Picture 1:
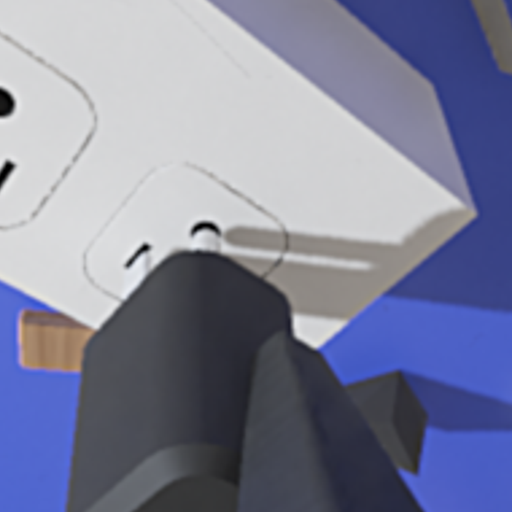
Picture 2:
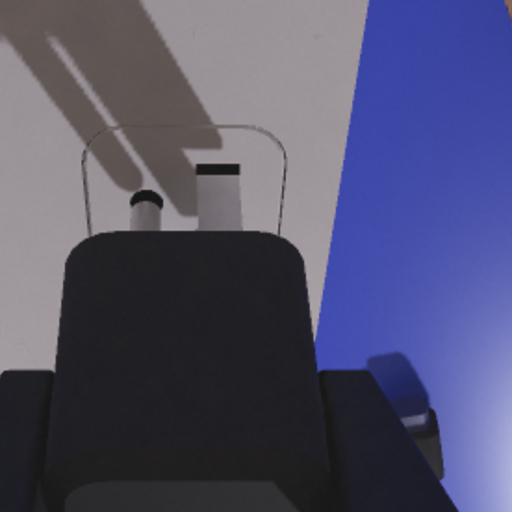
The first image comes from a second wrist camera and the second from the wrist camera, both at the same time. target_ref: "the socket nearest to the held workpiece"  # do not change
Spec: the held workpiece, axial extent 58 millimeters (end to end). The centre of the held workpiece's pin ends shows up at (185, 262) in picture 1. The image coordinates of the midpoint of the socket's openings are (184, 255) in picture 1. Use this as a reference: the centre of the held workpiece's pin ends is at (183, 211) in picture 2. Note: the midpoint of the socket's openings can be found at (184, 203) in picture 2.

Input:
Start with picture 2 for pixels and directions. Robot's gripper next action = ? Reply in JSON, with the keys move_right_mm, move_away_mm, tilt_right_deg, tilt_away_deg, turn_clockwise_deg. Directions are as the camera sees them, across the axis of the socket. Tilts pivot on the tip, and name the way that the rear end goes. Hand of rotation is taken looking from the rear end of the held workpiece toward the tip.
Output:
{"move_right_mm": 0.1, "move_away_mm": 0.1, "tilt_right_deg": 0, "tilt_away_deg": 0, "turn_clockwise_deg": 0}
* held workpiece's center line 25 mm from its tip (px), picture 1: (184, 366)
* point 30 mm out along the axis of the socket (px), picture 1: (183, 380)
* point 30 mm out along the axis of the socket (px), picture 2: (185, 343)
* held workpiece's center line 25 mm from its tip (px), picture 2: (185, 327)
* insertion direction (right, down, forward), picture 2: [0.00, -0.78, 0.63]
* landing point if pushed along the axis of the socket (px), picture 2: (183, 202)
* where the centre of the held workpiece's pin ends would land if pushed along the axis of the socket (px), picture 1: (185, 255)

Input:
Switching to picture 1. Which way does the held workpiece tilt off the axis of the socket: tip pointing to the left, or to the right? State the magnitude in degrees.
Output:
0 degrees

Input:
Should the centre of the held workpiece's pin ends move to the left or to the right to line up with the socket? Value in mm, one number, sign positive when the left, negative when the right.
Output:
0.1
